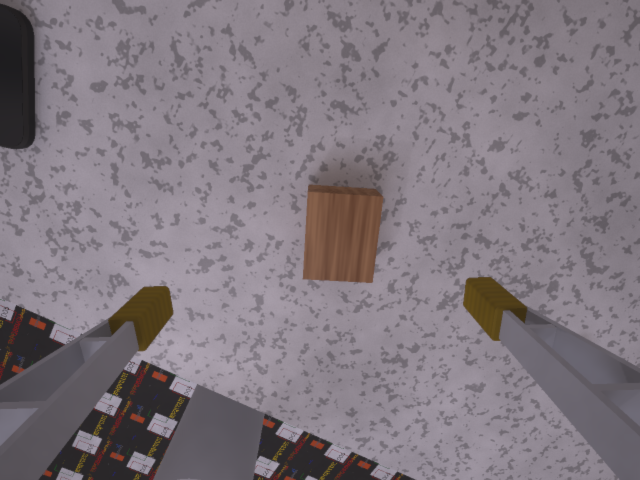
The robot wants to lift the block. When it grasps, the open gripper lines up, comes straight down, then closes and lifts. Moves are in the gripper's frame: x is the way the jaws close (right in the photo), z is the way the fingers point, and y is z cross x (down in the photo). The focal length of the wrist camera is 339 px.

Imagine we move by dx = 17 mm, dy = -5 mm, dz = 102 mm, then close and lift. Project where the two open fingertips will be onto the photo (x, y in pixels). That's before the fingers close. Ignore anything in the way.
[264, 213] and [422, 209]

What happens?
It's held firmly, and lifts cleanly.
